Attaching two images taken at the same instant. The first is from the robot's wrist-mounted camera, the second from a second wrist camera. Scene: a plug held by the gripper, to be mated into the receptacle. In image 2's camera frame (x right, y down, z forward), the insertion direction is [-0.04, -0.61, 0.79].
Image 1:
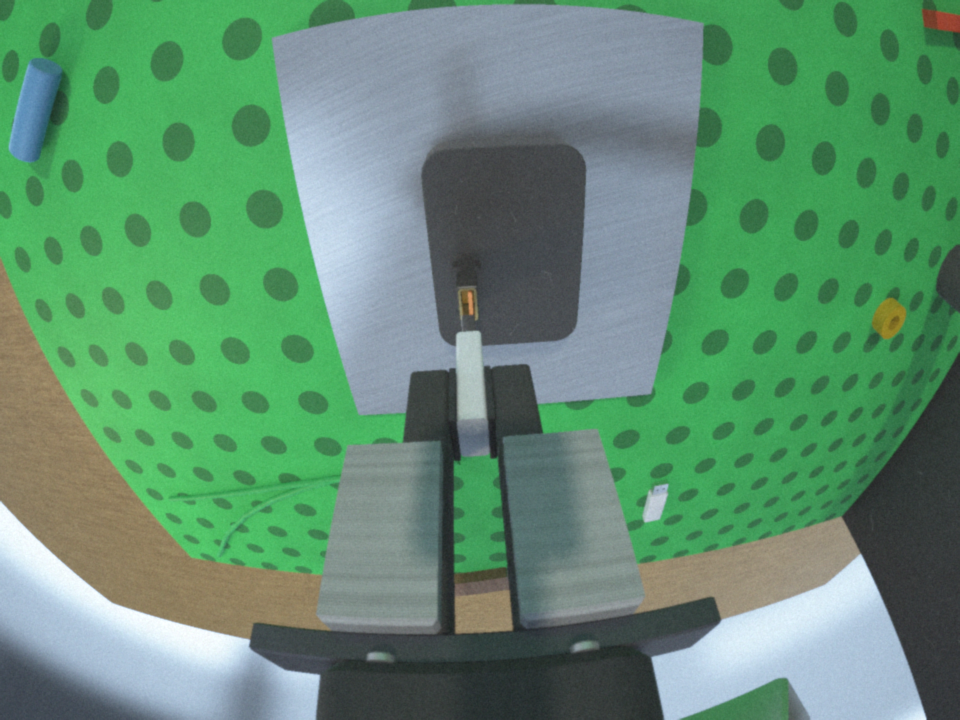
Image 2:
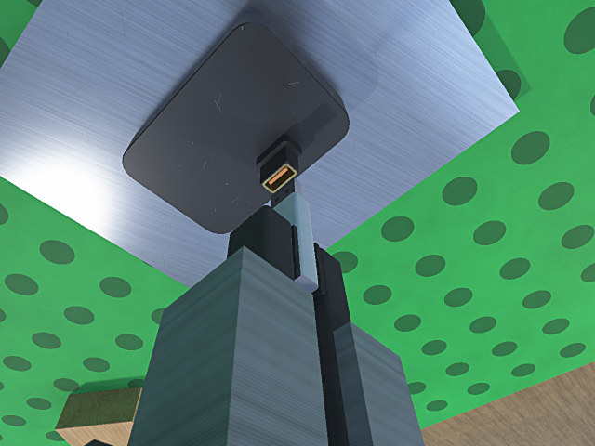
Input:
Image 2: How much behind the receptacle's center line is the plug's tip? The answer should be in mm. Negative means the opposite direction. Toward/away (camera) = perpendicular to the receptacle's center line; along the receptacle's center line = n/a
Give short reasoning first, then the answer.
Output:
Image 2: tip at (286, 190), receptacle at (279, 178)
Image 1: tip at (469, 329), receptacle at (468, 305)
Let g be the gap along the axis, d the offset away from image 2's camera, and s the offset to the right in image 2
s ≈ 2.3 mm
In image 2 it looks 4.3 mm out along the axis: 0.52 g + 0.85 d - 0.01 s = 4.3
In image 1 it looks 8.5 mm out along the axis: 0.51 g - 0.56 d + 0.65 s = 8.5
Solving: g = 11.6 mm, d = -2.0 mm
Answer: -2.0
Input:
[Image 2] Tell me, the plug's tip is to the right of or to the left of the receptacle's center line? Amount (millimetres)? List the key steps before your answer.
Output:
Tip at (286, 190), receptacle at (279, 178)
Gap along the axis ≈ 11.5 mm
Pushed straight in, it lands at (285, 174)
Its miss has a component of 5.9 px to the right
Scale that way ≈ 2.53 px/mm
Offset = 5.9 / 2.53 = 2.3 mm
Answer: right, 2.3 mm
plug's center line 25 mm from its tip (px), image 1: (471, 374)
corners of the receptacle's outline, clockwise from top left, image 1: (460, 290), (473, 289), (475, 318), (462, 319)
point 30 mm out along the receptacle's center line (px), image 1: (470, 353)
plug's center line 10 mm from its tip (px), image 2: (286, 205)
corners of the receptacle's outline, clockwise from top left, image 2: (264, 184), (286, 165), (295, 173), (273, 191)
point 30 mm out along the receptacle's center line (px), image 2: (280, 225)
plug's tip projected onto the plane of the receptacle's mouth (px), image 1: (468, 312)
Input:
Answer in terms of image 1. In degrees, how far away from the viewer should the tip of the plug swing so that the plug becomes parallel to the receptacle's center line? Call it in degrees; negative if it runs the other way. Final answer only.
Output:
0
